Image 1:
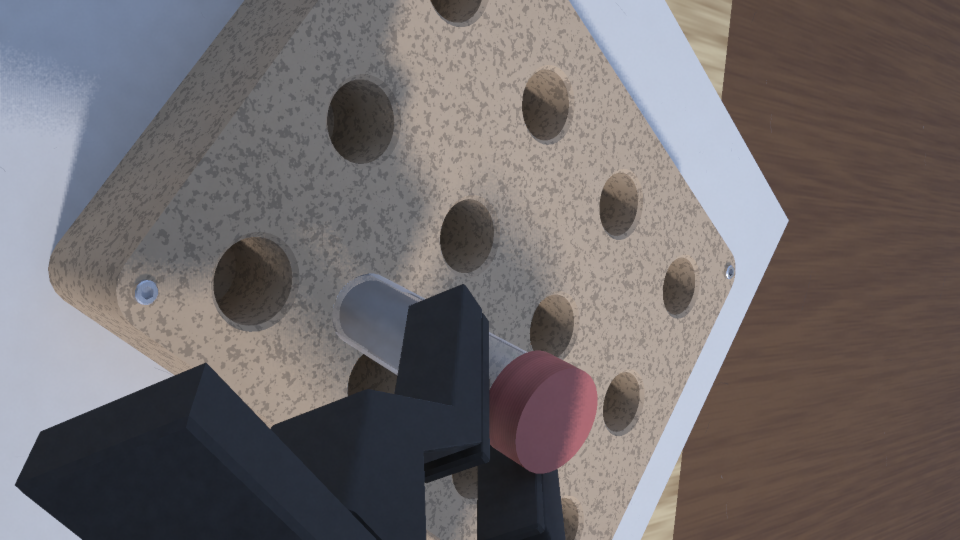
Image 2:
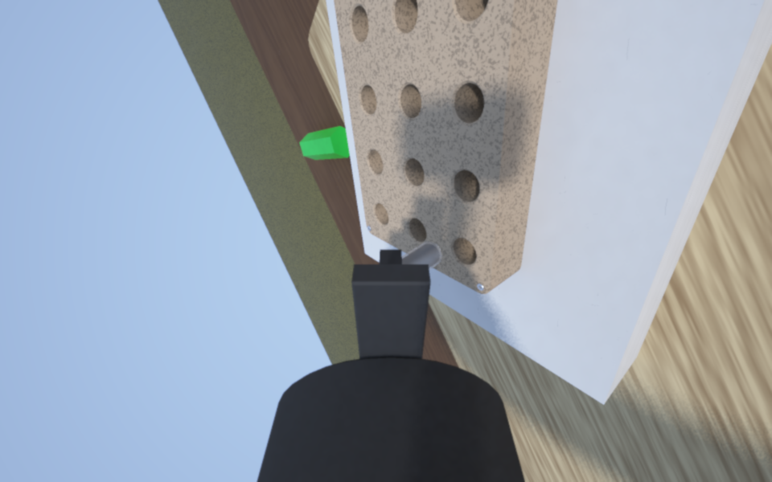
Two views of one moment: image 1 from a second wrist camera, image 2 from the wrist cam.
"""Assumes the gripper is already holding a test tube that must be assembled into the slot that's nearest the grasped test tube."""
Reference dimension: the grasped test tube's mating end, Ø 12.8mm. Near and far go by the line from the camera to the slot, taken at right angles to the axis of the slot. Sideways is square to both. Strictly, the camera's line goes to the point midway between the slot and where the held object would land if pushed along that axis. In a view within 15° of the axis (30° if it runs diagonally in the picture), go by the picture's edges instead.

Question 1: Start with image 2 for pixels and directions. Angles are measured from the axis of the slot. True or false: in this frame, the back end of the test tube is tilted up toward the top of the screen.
False

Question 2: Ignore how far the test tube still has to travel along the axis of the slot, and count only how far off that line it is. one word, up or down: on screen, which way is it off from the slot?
up

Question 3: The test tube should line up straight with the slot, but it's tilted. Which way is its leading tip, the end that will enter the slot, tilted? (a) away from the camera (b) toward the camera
a

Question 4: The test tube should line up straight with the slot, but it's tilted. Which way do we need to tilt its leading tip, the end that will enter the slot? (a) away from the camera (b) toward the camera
b
